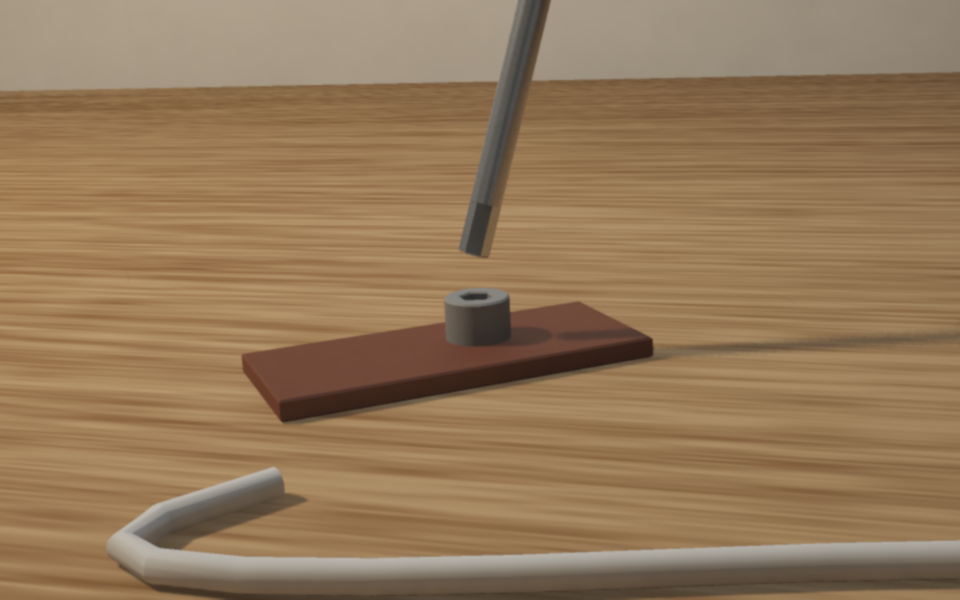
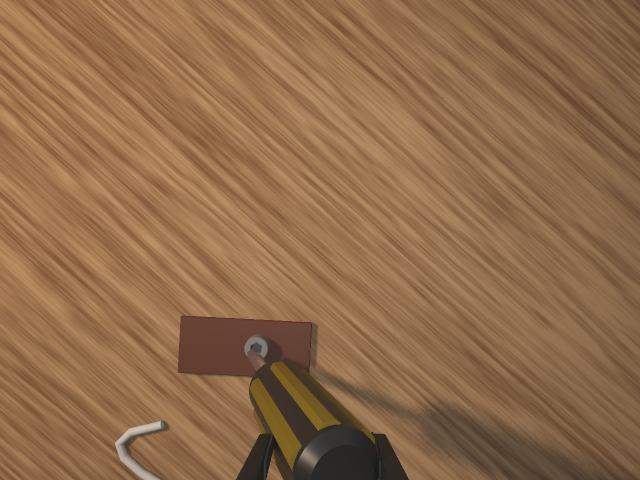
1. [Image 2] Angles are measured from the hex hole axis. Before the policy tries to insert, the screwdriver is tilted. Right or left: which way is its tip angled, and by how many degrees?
Left, 18 degrees
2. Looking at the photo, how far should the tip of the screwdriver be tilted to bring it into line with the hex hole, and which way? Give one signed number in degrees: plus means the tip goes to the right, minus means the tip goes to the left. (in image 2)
18°
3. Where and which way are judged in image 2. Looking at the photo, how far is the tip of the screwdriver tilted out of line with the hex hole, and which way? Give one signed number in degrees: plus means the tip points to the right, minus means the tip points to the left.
-18°
